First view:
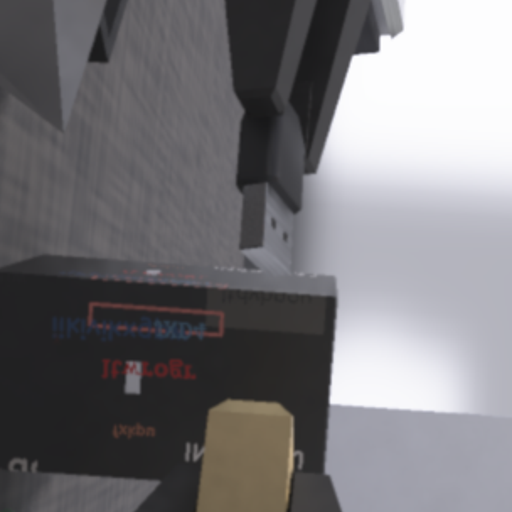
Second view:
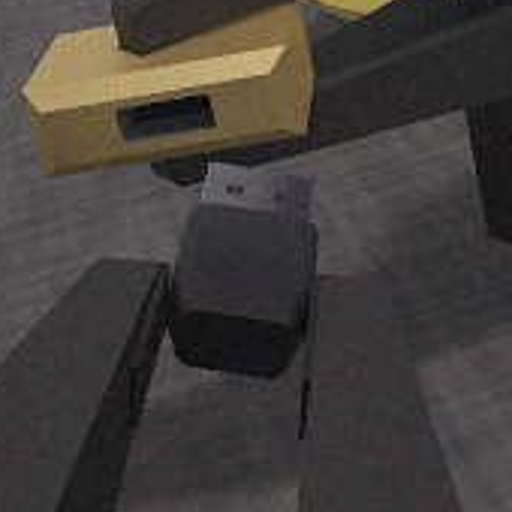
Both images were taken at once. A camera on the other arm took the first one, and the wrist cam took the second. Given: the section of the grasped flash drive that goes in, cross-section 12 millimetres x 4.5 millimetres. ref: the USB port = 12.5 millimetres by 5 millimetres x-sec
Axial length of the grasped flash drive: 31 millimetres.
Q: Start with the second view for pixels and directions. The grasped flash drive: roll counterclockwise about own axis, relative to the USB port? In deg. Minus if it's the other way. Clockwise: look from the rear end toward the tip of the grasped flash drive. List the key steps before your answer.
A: Across its tip, its midline runs from (207, 178) to (311, 195)
Matched to the USB port, that would run from (208, 195) to (311, 177)
So it's rolled about 21° clockwise
Answer: -21
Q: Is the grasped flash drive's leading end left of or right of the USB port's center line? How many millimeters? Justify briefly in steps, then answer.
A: Tip at (259, 186), USB port at (166, 118)
Gap along the axis ≈ 23.9 mm
Pushed straight in, it lands at (276, 103)
Its miss has a component of 101.6 px right
Scale that way ≈ 7.73 px/mm
Offset = 101.6 / 7.73 = 13.1 mm
Answer: Right, 13.1 mm
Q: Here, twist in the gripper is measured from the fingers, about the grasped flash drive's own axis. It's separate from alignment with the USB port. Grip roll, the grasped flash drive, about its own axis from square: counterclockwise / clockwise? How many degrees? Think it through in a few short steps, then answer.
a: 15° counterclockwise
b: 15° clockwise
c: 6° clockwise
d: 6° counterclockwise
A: Across its tip, its midline runs from (207, 178) to (311, 195)
Square in the fingers, that would run from (206, 182) to (312, 190)
So it's rolled about 6° clockwise
Answer: c
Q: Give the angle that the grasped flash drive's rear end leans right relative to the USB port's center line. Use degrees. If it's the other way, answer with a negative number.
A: +1
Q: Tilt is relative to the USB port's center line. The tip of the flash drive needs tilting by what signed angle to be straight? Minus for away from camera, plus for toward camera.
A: -2°
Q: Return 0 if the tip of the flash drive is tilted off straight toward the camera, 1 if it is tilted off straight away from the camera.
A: 0
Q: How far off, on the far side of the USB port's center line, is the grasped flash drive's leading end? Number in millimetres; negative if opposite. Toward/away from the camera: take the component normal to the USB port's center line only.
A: -6.3
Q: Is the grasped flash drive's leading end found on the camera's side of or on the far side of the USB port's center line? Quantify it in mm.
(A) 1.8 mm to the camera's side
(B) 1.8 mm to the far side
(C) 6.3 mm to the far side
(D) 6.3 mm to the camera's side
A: D
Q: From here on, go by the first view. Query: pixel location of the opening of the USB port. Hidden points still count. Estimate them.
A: (258, 422)
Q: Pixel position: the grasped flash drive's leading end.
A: (265, 262)
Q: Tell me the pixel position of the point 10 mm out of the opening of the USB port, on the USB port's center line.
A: (263, 367)
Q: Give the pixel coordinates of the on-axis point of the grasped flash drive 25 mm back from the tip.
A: (273, 135)
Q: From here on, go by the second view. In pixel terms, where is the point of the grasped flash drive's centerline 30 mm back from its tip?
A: (234, 340)
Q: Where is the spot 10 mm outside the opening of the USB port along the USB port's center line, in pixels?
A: (153, 151)
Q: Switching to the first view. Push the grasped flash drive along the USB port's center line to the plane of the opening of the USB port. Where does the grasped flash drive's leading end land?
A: (251, 401)
